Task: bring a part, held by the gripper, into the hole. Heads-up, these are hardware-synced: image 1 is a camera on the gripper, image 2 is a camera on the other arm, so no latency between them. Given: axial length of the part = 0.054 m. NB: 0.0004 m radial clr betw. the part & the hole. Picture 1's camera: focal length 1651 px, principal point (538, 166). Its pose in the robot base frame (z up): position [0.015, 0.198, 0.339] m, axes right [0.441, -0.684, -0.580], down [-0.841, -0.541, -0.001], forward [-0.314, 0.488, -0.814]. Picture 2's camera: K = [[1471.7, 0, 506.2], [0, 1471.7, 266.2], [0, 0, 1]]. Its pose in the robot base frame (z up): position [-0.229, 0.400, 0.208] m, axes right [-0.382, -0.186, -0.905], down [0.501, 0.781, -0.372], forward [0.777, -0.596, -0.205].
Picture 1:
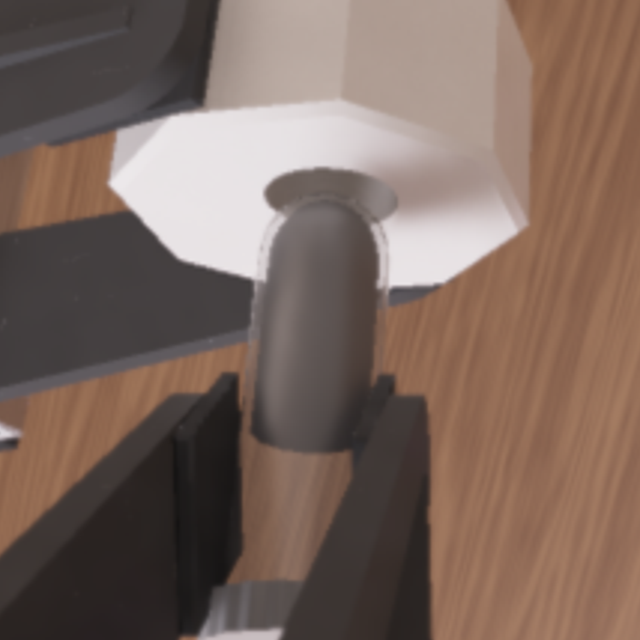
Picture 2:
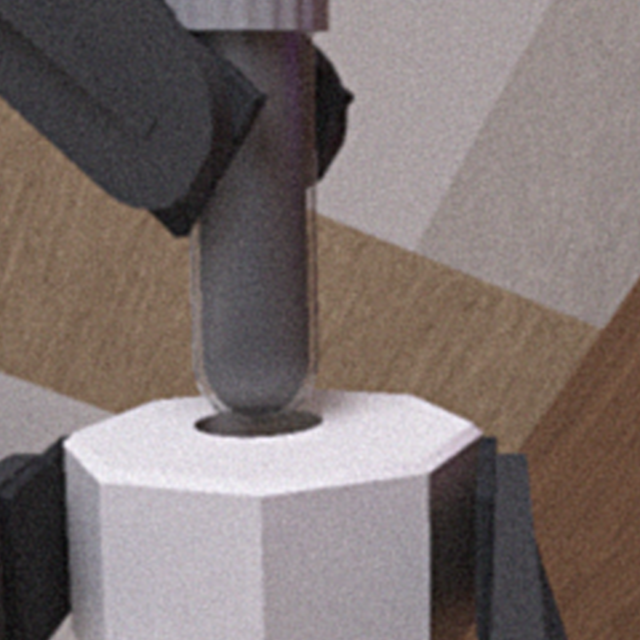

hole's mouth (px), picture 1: (330, 199)
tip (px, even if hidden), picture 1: (329, 200)
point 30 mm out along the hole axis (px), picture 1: (311, 435)
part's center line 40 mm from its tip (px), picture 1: (301, 524)
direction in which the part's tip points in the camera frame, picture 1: [0.02, -0.88, 0.48]
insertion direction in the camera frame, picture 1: [0.01, -0.88, 0.48]
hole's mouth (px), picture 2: (258, 422)
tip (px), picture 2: (257, 421)
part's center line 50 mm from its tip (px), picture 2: (248, 19)
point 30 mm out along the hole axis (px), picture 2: (252, 184)
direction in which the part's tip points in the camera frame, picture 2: [0.00, 0.99, 0.13]
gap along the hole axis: 0 mm
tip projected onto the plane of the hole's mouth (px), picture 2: (257, 422)
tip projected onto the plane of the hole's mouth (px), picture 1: (329, 199)
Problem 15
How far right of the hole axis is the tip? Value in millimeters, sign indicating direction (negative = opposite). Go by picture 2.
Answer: 0
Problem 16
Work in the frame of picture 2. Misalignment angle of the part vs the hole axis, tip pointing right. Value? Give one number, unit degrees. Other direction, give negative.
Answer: 0
